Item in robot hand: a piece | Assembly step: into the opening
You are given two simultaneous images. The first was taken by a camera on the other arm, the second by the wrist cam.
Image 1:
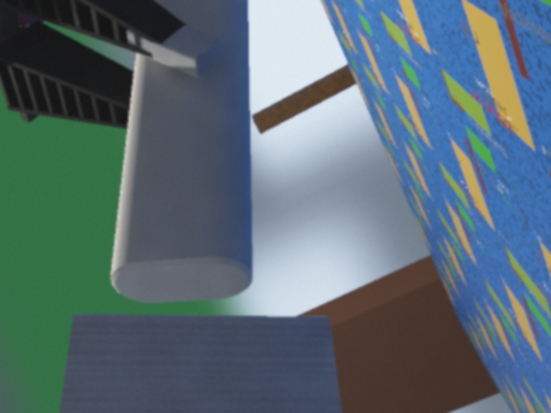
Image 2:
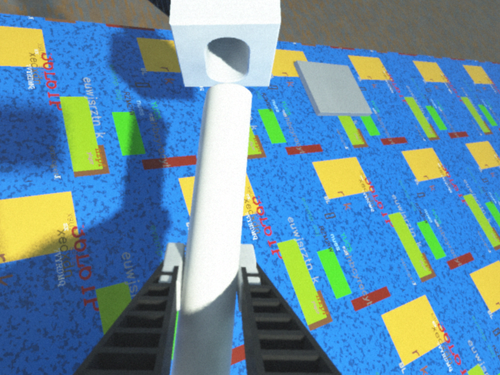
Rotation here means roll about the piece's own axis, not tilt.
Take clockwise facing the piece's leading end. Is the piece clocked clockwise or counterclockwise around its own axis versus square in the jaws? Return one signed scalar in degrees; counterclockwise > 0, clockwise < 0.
6

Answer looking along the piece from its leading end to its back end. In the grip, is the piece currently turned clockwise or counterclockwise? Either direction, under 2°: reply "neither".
Counterclockwise

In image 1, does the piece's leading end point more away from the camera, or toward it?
Toward
